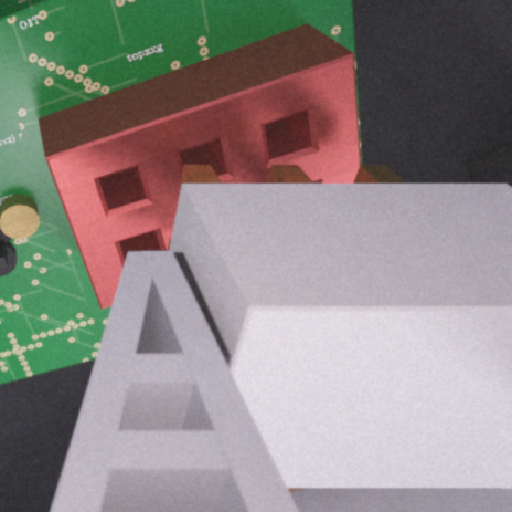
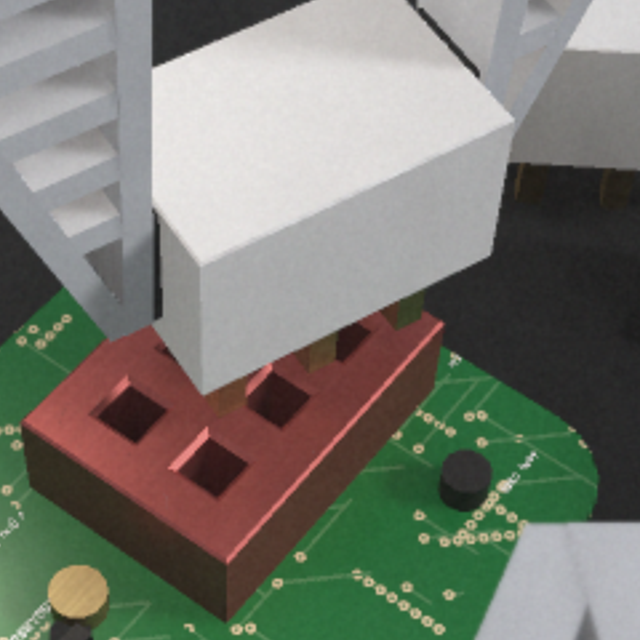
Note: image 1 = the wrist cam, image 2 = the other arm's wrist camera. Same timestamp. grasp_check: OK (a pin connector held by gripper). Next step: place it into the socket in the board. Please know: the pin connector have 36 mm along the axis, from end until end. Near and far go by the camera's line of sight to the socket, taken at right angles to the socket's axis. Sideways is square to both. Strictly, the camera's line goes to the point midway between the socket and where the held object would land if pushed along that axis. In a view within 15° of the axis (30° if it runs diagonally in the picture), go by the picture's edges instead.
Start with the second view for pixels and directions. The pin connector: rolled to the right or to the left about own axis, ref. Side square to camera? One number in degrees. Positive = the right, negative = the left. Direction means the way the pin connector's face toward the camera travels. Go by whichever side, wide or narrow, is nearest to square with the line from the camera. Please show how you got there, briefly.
Across its leading end, its midline runs from (184, 370) to (384, 273)
Square to the camera, that would run from (168, 316) to (404, 325)
So it's rolled about 34° to the right
=> 34

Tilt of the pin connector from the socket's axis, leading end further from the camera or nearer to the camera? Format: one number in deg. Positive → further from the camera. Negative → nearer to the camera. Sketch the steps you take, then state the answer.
Leading end at (286, 321)
30 mm back along its center line: (293, 146)
If it were straight, that would be at (294, 147)
The difference has a component of 0.9 px further from the camera
At about 7.25 px/mm, that's 0.9 / 7.25 = 0.1 mm
Its back end leans asin(0.1 / 30) = 0° that way
=> 0

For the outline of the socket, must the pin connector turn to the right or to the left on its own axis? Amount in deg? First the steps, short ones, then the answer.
Across its leading end, its midline runs from (184, 370) to (384, 273)
Matched to the socket, that would run from (213, 397) to (355, 248)
So it's rolled about 21° to the left
=> right, 21 deg

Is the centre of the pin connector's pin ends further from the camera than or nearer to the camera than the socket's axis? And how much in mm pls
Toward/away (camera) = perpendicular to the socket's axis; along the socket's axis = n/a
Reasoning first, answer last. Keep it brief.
The second view: leading end at (286, 321), socket at (236, 370)
The first view: leading end at (270, 213), socket at (212, 198)
Let g be the gap along the axis, d the offset away from the second view's camera, and s the offset to the right in the second view
s ≈ 5.7 mm
In the second view it looks 5.8 mm out along the axis: 0.58 g + 0.82 d - 0.02 s = 5.8
In the first view it looks 5.8 mm out along the axis: 0.59 g - 0.3 d + 0.75 s = 5.8
Solving: g = 4.6 mm, d = 4.0 mm
=> further, 4.0 mm
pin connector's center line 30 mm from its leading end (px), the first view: (382, 366)
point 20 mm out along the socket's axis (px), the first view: (261, 281)
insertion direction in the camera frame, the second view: [-0.01, 0.54, 0.84]
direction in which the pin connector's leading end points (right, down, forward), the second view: [-0.01, 0.55, 0.84]
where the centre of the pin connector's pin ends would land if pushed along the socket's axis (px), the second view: (285, 344)
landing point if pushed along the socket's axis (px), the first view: (258, 197)
